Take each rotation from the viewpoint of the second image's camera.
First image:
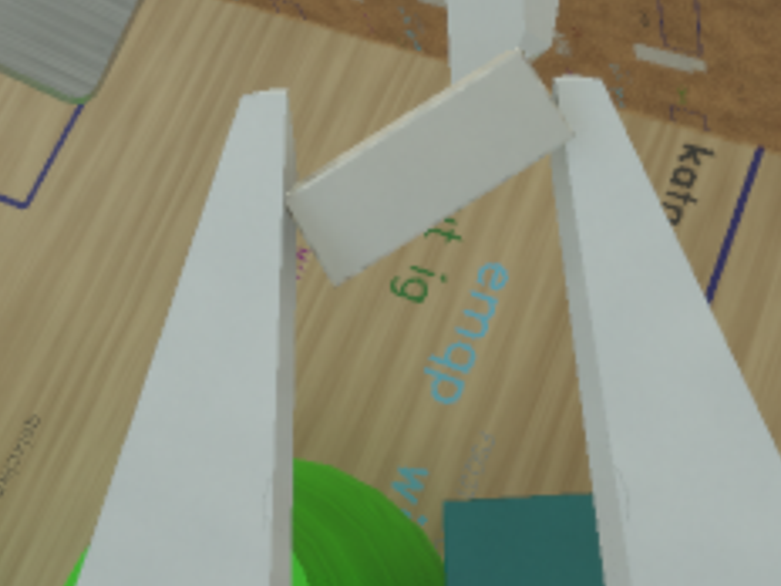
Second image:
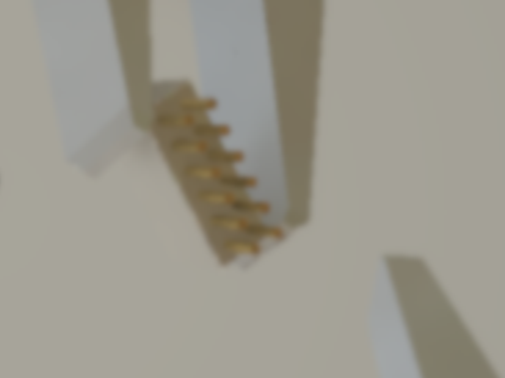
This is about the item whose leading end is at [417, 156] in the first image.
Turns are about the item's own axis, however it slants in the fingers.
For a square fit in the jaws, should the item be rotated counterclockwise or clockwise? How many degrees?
29.6° counterclockwise

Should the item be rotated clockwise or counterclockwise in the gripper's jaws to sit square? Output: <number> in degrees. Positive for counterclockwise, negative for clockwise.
29.6
